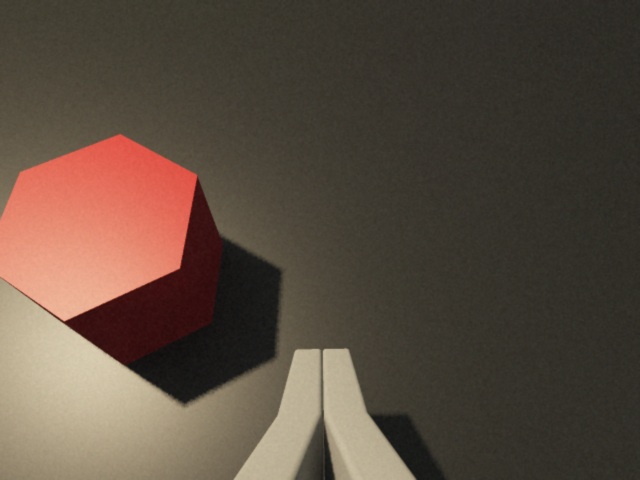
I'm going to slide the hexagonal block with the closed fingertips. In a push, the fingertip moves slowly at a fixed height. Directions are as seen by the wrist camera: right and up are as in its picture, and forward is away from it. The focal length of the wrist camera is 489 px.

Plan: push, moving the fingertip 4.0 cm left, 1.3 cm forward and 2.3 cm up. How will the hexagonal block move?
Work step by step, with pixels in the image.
The push goes from [322, 382] to [155, 272].
In the image, it goes mostly left.
The center of mass is at [122, 252]. Projected to the push's height, it's at [116, 244].
The push's line passes through the center of mass.
Pushing left, through the center of mass, slides it with almost no turn.
Answer: It slides along with almost no turn.
